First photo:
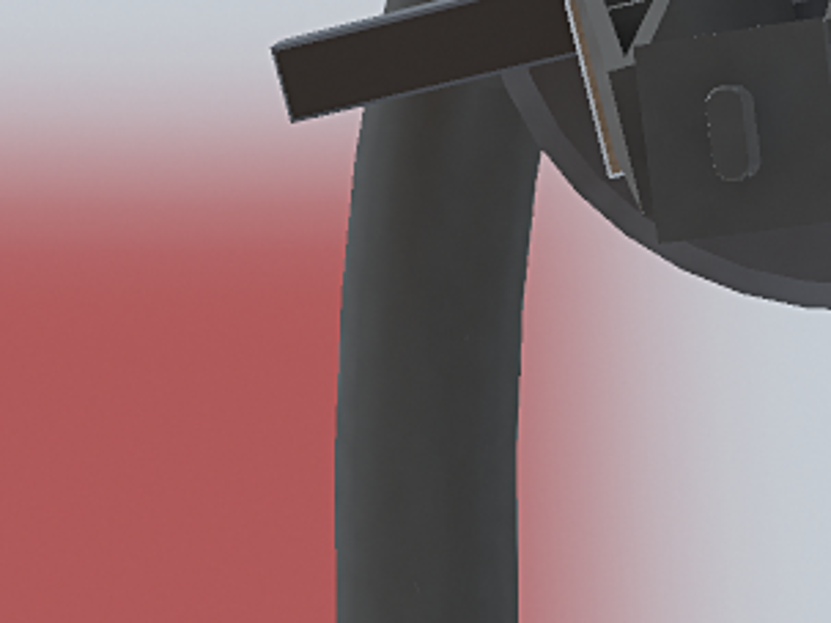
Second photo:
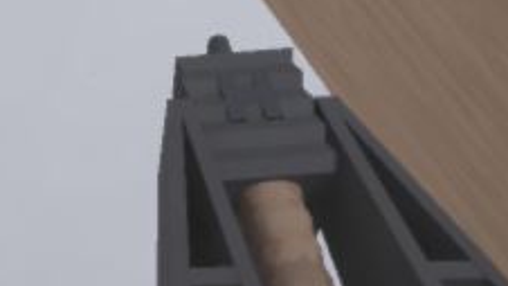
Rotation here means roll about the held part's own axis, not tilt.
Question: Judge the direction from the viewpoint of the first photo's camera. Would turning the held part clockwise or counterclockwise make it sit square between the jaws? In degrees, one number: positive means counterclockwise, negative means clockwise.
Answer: 4.6
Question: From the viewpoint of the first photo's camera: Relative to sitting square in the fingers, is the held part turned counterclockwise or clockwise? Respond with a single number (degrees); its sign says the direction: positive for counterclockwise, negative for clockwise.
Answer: -4.6
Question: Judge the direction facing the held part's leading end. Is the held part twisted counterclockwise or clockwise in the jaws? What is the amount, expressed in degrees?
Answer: clockwise, 4.6 degrees
